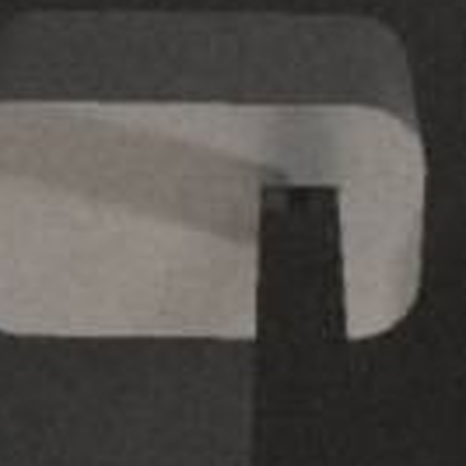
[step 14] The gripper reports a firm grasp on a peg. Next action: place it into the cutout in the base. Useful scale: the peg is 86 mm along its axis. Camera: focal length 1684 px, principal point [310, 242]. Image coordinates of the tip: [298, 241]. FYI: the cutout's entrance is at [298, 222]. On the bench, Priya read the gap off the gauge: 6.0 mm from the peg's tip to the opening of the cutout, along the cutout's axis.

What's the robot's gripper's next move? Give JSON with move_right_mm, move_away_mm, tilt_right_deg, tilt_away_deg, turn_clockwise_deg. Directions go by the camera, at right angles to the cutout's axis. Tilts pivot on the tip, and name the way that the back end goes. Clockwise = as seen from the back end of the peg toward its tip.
{"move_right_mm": 0.0, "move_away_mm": 0.1, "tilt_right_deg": 0, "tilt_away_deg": 0, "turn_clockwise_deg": 0}
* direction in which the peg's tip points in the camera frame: [-0.01, -0.46, 0.89]
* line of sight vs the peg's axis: 27.6°
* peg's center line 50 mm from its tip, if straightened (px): [300, 453]
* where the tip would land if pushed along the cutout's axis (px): [298, 222]
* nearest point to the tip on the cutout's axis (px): [298, 242]
